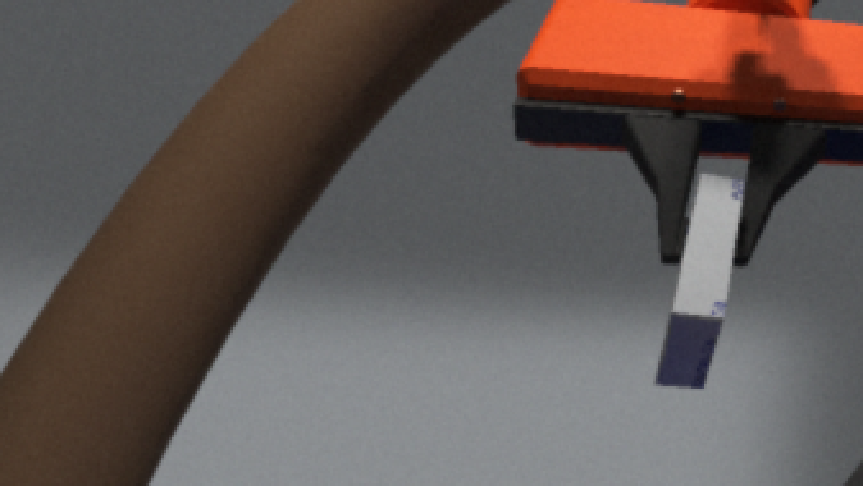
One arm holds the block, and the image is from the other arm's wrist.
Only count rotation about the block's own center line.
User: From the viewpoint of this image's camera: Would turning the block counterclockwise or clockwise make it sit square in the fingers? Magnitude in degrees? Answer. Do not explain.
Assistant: Counterclockwise, 9 deg
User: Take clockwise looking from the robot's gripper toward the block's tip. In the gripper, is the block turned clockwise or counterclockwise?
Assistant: Counterclockwise
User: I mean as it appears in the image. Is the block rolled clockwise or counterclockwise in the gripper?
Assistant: Clockwise
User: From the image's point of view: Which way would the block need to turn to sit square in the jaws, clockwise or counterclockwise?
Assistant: Counterclockwise
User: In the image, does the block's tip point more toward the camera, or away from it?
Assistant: Toward
